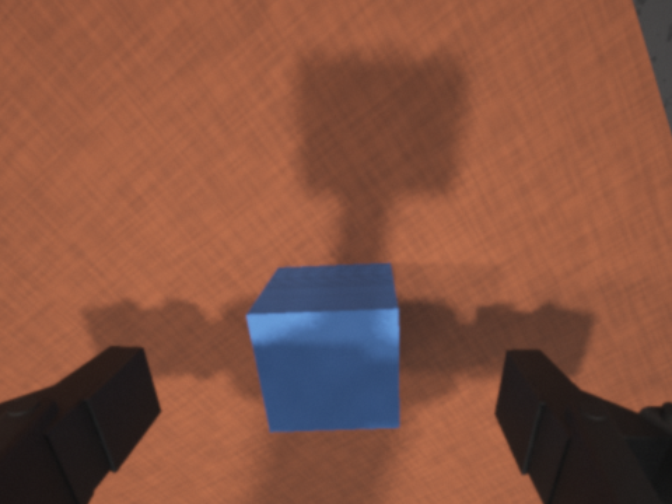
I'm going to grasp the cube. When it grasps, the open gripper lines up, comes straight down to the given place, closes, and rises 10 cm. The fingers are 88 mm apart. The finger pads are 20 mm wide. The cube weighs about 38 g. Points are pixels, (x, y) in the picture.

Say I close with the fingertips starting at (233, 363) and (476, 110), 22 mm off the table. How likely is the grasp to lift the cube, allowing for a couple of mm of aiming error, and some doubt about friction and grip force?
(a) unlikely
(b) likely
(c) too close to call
a
